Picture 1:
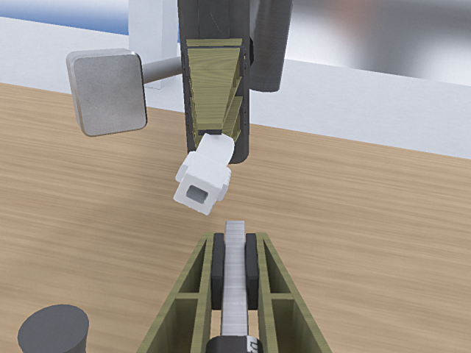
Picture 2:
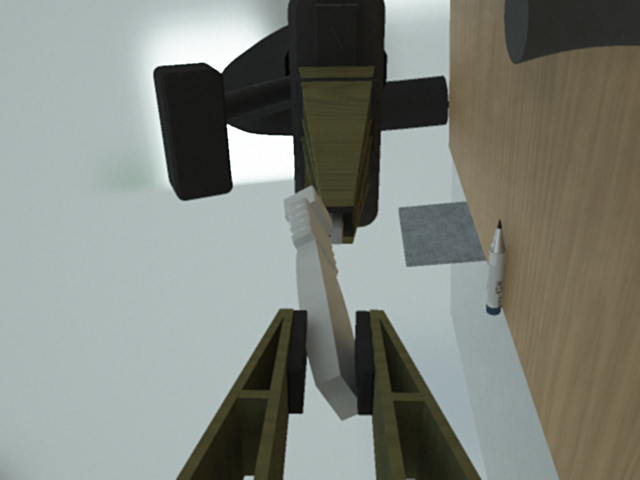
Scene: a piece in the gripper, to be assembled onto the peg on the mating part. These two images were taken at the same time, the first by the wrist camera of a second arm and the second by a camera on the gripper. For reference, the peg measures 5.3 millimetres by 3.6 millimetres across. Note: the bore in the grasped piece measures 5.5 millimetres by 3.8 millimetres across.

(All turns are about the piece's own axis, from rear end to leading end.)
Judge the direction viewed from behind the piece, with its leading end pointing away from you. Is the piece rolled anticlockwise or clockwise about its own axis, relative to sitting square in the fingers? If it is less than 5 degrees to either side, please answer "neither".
anticlockwise
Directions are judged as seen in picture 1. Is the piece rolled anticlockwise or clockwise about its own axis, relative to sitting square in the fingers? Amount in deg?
27 degrees clockwise
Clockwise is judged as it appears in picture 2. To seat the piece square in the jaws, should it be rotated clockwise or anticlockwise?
clockwise
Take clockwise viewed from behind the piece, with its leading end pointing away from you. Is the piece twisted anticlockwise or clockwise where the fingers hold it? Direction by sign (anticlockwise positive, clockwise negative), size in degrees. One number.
+27
